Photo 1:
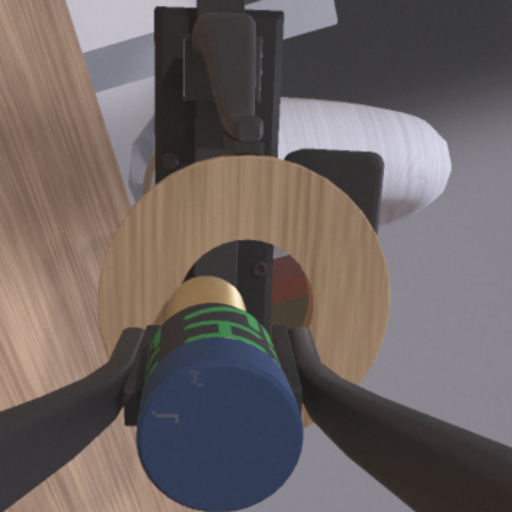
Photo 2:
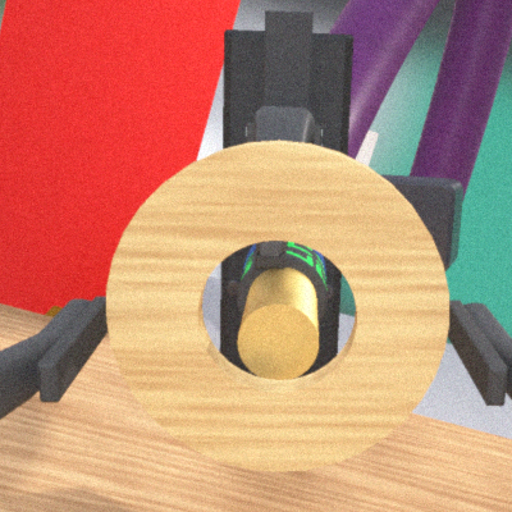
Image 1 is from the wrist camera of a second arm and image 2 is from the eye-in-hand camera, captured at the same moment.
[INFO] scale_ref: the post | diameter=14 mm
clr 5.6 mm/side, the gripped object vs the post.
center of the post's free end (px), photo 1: (205, 314)
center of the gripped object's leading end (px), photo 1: (245, 307)
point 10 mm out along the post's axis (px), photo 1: (204, 300)
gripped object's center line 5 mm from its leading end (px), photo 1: (243, 301)
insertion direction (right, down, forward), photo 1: [0.06, 0.32, -0.95]
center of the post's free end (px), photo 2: (278, 343)
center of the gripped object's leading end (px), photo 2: (278, 308)
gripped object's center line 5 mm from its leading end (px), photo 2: (277, 318)
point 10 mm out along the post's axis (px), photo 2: (276, 364)
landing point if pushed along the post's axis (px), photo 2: (279, 301)
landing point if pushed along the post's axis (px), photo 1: (247, 313)
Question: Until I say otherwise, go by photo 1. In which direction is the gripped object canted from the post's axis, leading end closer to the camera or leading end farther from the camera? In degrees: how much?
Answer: 1° closer
